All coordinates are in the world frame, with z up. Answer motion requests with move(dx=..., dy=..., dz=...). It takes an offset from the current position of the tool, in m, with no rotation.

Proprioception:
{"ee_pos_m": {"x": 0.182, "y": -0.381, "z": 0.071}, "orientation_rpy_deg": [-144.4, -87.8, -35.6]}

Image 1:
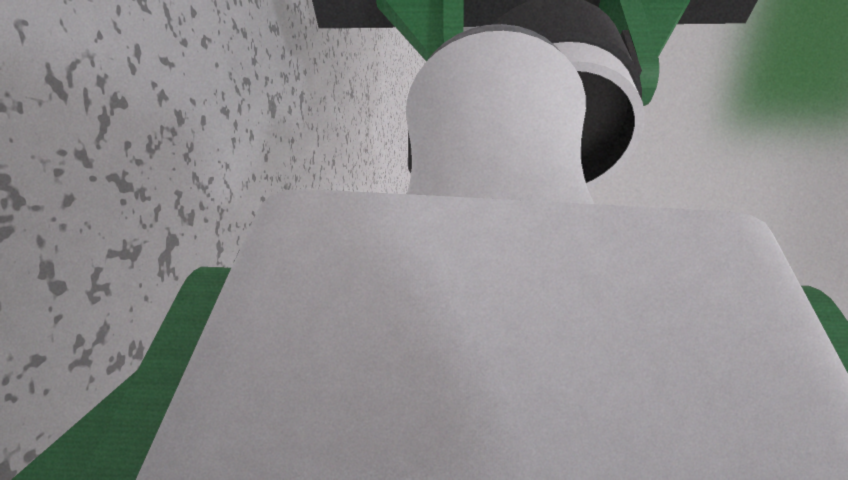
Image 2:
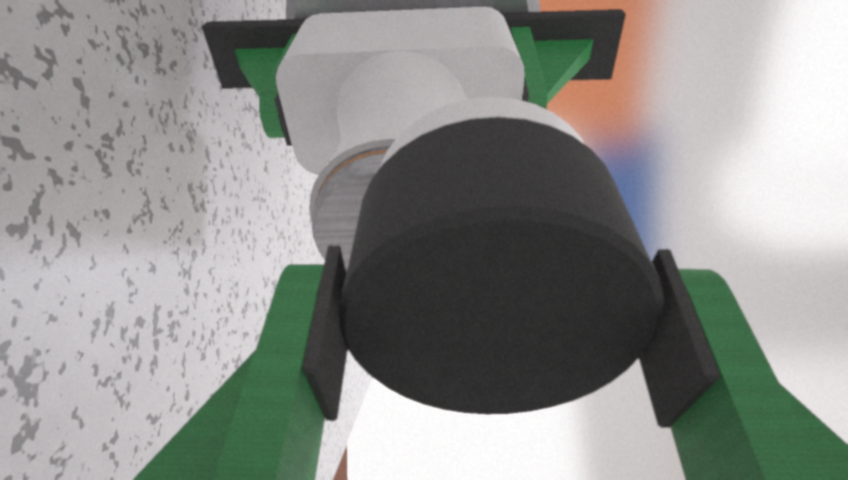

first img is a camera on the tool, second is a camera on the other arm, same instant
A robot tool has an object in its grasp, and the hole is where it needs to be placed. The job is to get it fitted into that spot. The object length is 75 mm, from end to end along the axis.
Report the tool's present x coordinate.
0.182 m
